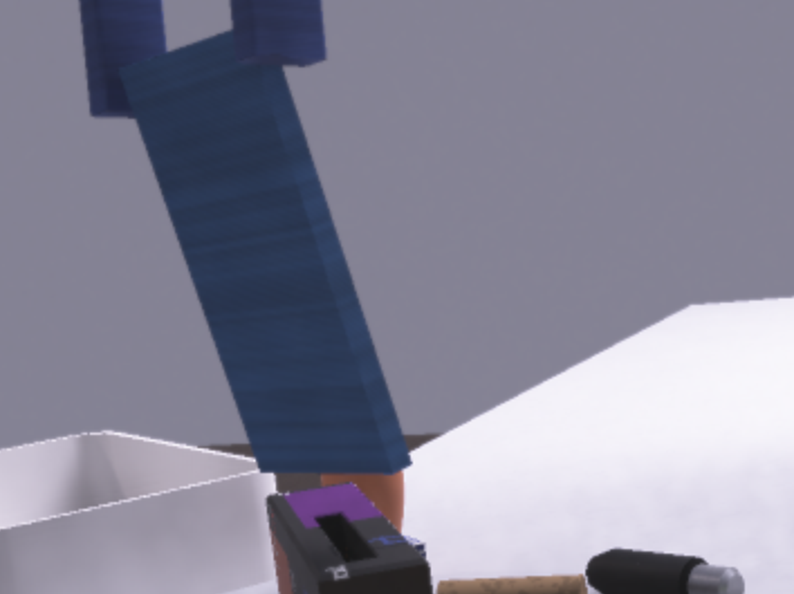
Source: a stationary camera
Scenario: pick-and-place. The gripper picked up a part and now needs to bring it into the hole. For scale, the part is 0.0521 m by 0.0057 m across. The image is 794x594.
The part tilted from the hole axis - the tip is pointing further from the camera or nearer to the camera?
Further
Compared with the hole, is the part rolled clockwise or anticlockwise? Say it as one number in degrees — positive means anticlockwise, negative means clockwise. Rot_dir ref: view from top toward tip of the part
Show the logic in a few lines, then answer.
Across its tip, its midline runs from (323, 473) to (342, 464)
Matched to the hole, that would run from (321, 473) to (344, 464)
So it's rolled about 28° anticlockwise
Answer: 28
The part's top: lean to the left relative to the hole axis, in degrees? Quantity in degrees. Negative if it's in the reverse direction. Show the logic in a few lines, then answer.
Tip at (332, 469)
50 mm back along its center line: (260, 255)
If it were straight, that would be at (302, 244)
The difference has a component of 43.2 px to the left
At about 4.65 px/mm, that's 43.2 / 4.65 = 9.3 mm
Its top leans asin(9.3 / 50) = 11° that way, so its tip points to the right
Answer: 11
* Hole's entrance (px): (343, 535)
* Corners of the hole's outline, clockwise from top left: (313, 515), (340, 511), (378, 556), (347, 562)
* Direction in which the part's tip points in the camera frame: [0.29, 0.92, 0.25]
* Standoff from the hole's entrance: 14.8 mm
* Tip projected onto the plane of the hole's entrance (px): (341, 533)
